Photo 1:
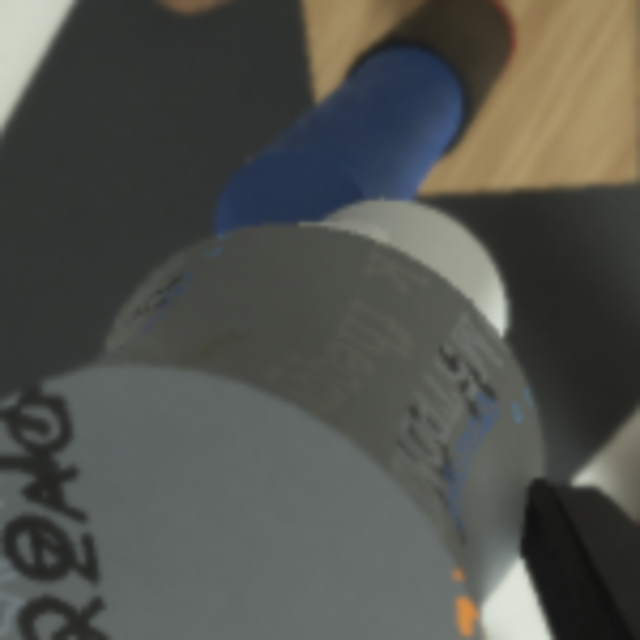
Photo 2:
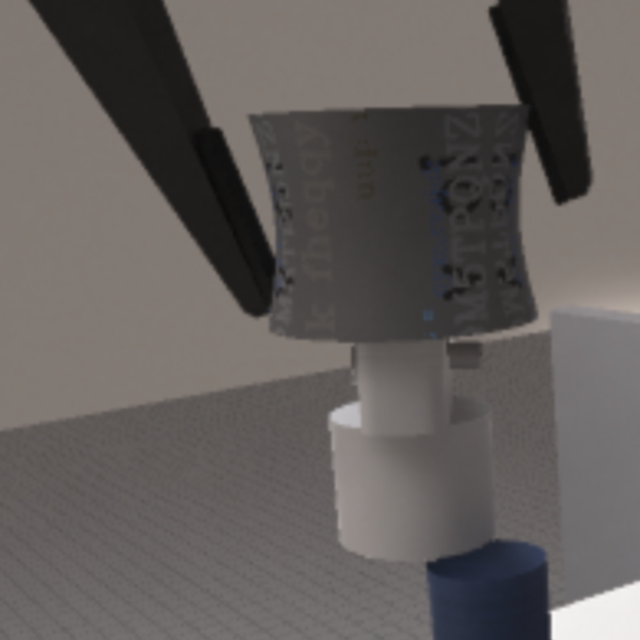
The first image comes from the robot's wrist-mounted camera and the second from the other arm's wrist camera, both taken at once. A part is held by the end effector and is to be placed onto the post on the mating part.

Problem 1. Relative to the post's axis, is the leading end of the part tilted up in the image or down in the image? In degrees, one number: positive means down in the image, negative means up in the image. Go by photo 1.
-1
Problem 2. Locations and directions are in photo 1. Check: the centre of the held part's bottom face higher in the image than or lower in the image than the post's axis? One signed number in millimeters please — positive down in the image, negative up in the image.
6.4
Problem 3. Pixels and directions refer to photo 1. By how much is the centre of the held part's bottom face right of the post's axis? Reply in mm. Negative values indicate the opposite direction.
10.7
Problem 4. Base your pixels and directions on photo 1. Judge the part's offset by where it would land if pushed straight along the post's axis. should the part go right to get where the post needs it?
no
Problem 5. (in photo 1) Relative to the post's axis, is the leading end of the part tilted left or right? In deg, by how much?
2° right
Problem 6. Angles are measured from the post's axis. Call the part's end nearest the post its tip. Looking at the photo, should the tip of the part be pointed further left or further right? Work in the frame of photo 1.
It should be pointed further left.
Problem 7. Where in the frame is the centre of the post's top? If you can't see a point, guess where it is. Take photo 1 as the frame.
(293, 230)
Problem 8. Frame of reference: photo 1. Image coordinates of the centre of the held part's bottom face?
(393, 305)
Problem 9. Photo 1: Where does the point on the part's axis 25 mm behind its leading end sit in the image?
(328, 412)
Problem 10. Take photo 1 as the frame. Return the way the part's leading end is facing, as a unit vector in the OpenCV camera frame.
[0.32, -0.29, 0.90]
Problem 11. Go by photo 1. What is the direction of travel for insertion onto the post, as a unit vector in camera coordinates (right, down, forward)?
[0.29, -0.28, 0.91]
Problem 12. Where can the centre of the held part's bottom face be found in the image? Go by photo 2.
(418, 536)
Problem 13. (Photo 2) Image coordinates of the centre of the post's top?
(486, 559)
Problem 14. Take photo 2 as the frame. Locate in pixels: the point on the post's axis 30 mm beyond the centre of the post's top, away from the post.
(469, 343)
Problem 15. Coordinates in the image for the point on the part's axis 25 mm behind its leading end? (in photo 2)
(407, 364)
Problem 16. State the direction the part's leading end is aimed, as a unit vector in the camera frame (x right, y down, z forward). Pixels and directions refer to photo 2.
[0.03, 0.95, 0.31]
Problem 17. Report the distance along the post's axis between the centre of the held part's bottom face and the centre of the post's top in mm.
1.4 mm
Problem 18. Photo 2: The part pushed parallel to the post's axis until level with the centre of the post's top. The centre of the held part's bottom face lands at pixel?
(419, 545)
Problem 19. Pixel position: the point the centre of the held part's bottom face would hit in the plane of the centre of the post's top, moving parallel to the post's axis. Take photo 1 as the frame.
(396, 300)
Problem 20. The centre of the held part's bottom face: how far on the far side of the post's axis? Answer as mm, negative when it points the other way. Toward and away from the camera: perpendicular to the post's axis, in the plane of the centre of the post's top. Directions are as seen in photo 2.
8.5
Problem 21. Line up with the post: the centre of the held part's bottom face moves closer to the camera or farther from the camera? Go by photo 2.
Closer
